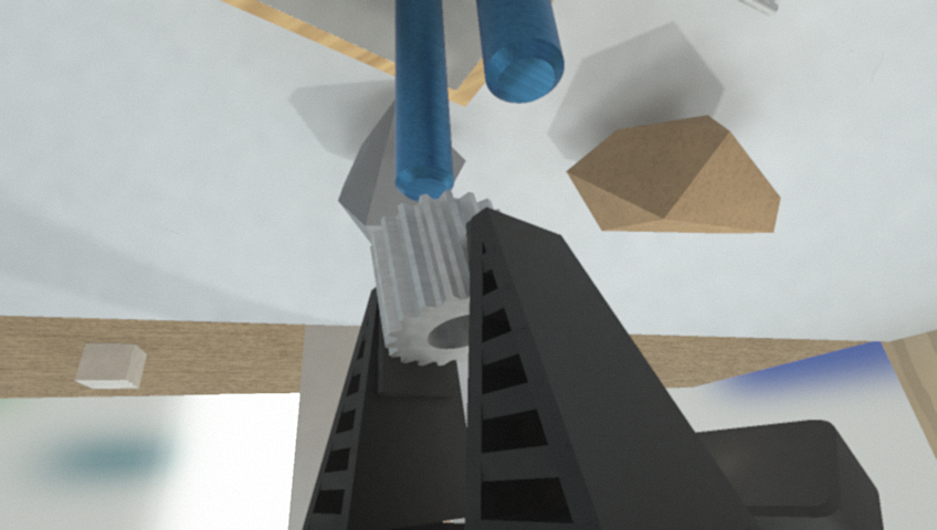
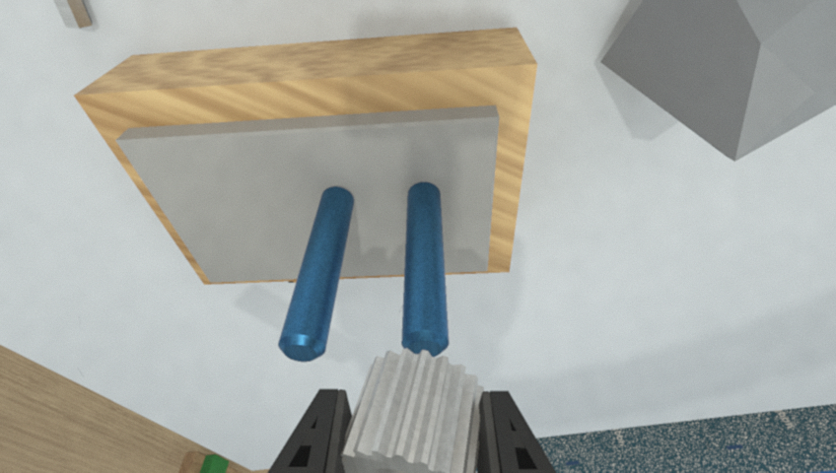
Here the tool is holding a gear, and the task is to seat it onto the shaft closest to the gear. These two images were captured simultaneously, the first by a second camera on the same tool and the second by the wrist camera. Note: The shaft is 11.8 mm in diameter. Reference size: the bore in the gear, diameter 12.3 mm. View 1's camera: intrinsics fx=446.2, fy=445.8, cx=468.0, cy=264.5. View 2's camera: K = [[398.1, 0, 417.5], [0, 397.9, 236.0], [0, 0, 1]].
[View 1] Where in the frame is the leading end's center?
(438, 238)
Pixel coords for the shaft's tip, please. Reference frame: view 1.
(425, 190)
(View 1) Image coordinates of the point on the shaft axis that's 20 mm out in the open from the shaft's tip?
(428, 283)
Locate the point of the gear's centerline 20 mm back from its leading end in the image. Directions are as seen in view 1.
(463, 331)
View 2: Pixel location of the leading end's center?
(425, 383)
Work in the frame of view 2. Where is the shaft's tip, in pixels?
(425, 349)
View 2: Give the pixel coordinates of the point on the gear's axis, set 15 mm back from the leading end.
(409, 454)
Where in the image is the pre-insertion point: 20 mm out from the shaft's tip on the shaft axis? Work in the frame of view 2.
(425, 435)
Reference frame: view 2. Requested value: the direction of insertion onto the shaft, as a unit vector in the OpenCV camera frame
[0.01, -0.69, 0.72]
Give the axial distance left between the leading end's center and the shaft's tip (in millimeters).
10.1 mm
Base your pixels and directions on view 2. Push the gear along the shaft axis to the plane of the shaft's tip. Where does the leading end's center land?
(425, 343)
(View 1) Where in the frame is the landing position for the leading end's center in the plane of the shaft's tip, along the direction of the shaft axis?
(436, 194)
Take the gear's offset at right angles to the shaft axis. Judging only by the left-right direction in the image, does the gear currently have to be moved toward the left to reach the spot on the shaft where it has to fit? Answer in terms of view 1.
Yes
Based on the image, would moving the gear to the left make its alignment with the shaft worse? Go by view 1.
No
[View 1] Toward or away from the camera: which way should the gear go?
Toward the camera
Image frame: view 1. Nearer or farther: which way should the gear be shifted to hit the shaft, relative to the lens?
Nearer
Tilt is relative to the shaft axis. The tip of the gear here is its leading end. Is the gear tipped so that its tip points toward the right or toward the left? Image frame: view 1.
Its tip points toward the left.
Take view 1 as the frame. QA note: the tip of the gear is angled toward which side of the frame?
Left
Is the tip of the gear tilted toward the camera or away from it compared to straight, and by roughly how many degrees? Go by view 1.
Away from the camera, 9°
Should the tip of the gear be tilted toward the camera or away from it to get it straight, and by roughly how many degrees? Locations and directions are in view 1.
Toward the camera, 9°
